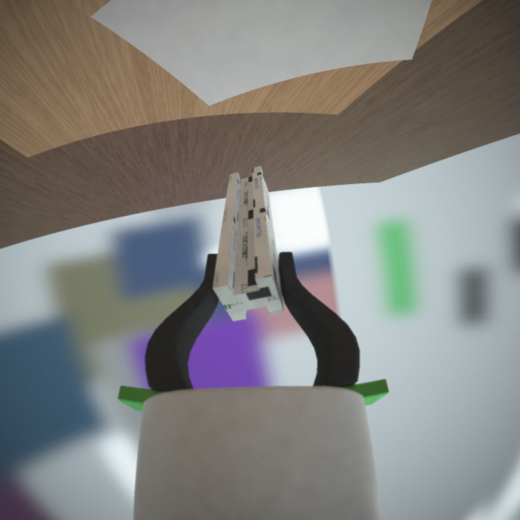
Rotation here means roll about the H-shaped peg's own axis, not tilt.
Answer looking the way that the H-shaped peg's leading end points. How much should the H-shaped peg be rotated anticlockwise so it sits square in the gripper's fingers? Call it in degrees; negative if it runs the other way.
-15.9
